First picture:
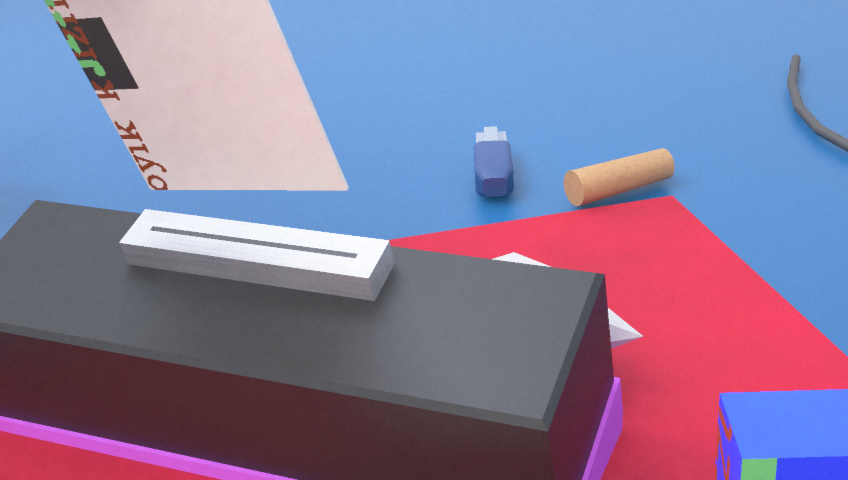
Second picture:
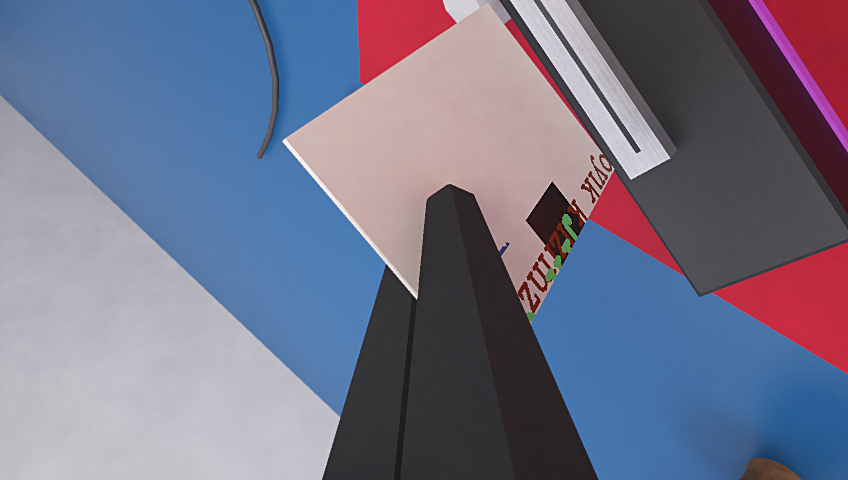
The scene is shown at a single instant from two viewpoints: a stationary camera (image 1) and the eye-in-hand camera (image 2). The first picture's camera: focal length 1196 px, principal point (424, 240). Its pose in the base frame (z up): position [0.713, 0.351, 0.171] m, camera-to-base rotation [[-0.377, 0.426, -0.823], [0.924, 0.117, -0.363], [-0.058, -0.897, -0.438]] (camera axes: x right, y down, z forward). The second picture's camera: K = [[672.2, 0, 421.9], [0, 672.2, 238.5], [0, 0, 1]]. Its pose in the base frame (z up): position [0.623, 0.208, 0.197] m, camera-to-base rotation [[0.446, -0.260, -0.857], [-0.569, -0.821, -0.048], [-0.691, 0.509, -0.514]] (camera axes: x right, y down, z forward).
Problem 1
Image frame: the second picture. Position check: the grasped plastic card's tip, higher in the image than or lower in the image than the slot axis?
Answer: Lower

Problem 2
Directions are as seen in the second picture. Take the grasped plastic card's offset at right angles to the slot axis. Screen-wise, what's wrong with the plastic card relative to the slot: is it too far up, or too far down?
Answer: It's too far down on the screen.

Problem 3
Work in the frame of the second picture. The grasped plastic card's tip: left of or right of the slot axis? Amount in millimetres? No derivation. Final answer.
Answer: 3.4 mm left

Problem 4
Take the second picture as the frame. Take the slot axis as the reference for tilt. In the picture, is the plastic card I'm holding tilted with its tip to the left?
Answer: Yes

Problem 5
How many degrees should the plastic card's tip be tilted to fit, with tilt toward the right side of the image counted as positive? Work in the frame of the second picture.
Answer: 6°

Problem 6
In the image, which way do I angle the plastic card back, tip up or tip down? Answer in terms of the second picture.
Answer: Tip down

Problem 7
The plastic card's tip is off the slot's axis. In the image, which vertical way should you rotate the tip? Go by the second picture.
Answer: Down
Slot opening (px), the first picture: (250, 241)
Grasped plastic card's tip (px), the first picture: (245, 189)
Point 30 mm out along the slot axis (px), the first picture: (214, 138)
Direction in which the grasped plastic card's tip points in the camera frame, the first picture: [0.29, 0.73, 0.61]
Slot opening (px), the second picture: (582, 67)
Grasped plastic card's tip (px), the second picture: (551, 88)
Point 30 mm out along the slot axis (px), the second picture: (535, 97)
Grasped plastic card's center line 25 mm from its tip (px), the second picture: (518, 125)
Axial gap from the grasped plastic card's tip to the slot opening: 12.0 mm
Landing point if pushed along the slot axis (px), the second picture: (568, 77)
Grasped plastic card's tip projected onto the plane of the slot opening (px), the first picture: (258, 228)

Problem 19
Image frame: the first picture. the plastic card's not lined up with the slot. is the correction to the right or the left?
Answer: to the left

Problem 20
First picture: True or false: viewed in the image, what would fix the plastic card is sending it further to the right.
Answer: False
